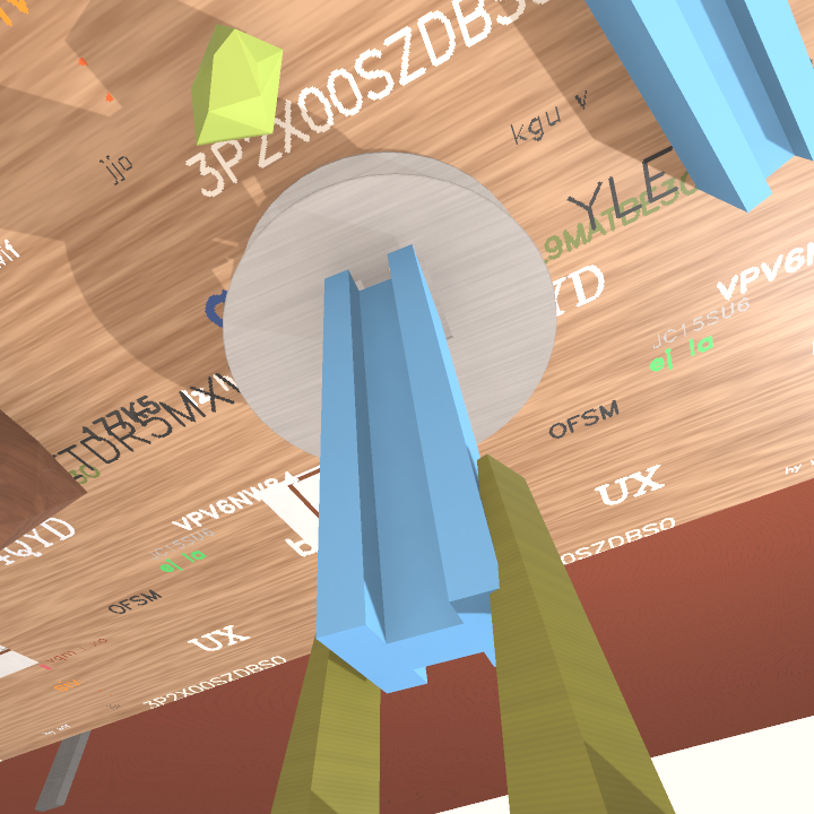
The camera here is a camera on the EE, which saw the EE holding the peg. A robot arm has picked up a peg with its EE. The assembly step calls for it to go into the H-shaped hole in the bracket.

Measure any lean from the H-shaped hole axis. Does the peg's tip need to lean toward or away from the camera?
It needs to lean away from the camera.
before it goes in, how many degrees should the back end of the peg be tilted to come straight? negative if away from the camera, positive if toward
+5°
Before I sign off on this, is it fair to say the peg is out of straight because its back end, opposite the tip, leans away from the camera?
Yes
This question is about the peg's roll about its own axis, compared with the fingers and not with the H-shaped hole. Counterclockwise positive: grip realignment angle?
+28°
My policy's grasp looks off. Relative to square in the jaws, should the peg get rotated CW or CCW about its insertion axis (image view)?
CCW
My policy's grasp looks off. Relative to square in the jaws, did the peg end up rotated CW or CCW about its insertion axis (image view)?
CW
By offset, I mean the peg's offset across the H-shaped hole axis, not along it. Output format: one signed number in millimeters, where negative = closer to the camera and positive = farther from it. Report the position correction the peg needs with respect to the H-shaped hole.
7.3
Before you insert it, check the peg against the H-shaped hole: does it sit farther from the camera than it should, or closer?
Closer
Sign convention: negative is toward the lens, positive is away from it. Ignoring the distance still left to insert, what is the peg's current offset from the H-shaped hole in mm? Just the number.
-7.3
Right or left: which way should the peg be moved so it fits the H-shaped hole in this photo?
right
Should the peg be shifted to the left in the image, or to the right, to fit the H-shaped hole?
It should be shifted to the right.
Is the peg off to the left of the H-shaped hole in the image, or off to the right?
It's off to the left.
